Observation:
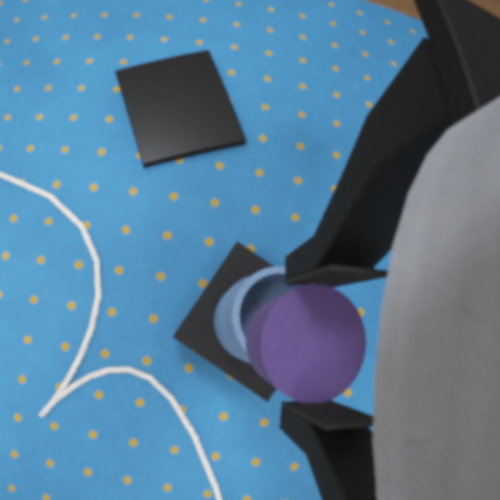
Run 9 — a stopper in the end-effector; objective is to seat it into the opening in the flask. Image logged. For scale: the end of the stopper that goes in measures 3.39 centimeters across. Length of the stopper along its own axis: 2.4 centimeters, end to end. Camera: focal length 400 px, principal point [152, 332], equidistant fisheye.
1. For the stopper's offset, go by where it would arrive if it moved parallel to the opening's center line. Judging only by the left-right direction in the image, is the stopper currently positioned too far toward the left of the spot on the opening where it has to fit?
Yes
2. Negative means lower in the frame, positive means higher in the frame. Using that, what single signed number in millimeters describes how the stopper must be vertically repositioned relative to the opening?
+9.6 mm
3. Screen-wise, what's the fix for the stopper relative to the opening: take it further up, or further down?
Take it further up on the screen.
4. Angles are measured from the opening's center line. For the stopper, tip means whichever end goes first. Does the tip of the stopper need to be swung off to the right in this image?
Yes.
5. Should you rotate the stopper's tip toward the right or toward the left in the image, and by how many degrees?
Toward the right, 7°
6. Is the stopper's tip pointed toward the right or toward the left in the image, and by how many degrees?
Toward the left, 7°
